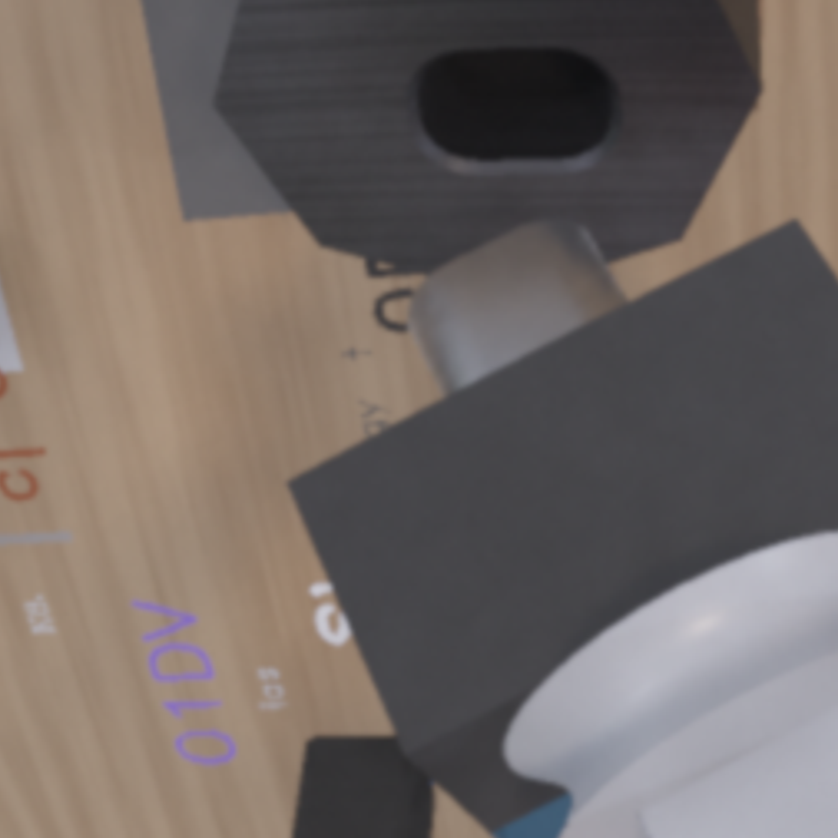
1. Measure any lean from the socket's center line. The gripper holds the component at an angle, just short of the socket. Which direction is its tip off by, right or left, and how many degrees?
Left, 28 degrees

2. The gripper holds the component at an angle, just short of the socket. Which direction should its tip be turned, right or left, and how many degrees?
Right, 28 degrees

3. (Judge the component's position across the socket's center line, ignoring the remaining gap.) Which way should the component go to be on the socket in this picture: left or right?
left

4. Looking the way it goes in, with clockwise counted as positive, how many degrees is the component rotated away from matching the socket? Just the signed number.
-11

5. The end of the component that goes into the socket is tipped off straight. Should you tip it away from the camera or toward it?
away

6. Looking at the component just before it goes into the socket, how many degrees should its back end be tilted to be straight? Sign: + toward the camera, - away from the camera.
+6°

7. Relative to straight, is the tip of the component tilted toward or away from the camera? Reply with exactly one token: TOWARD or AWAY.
TOWARD

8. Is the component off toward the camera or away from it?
away
